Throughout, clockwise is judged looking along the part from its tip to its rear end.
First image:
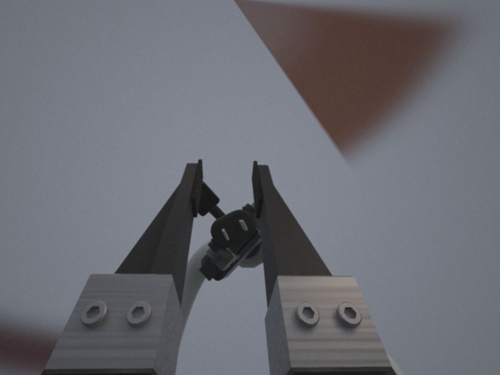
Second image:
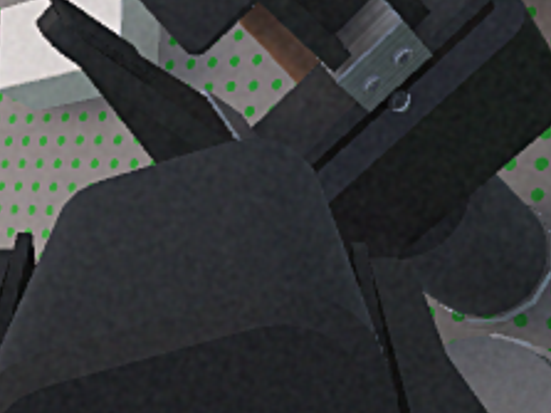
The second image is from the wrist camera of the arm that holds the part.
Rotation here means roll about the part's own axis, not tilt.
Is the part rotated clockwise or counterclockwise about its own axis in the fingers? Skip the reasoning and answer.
clockwise
